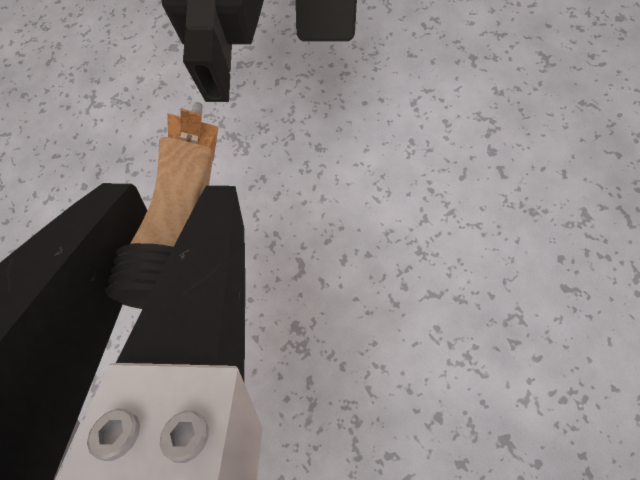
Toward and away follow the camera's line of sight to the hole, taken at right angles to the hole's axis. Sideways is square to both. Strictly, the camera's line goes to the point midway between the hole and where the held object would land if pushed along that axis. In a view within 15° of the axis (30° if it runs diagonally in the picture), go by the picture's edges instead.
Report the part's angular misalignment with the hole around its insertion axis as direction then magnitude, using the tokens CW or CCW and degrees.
CW 20
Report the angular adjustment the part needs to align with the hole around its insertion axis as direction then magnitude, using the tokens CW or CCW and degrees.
CCW 20
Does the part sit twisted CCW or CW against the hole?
It sits twisted 20° CW.
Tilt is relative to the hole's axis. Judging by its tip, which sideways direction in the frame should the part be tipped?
Left
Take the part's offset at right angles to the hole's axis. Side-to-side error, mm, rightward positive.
-2.3 mm
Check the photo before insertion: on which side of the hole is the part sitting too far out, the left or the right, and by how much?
The left, 2.3 mm
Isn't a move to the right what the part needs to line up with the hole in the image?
Yes
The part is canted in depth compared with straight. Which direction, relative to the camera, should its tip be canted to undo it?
Toward the camera
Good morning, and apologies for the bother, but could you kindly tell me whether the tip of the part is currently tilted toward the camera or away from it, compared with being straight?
Away
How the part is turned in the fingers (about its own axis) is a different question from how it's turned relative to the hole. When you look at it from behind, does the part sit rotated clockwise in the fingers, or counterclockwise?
clockwise
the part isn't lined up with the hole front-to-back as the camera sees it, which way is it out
back, away from the camera
